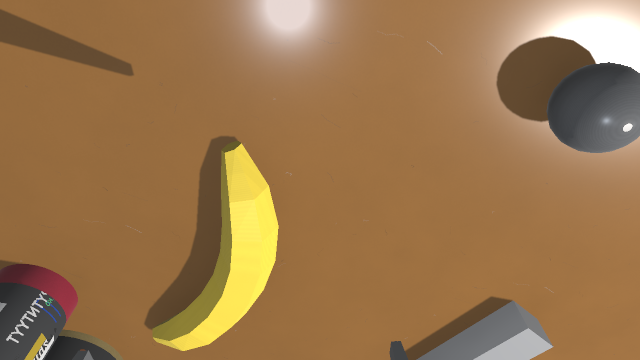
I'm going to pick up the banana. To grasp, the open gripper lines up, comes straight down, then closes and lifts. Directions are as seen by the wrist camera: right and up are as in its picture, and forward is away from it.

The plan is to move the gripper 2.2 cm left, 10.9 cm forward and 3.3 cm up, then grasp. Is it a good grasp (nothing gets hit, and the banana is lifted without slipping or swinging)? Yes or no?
Yes

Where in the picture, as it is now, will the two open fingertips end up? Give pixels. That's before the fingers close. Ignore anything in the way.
(168, 201) and (312, 198)

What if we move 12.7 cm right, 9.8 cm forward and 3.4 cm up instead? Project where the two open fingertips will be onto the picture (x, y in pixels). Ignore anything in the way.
(459, 202) and (610, 198)

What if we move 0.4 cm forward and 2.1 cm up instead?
(99, 270) and (387, 262)
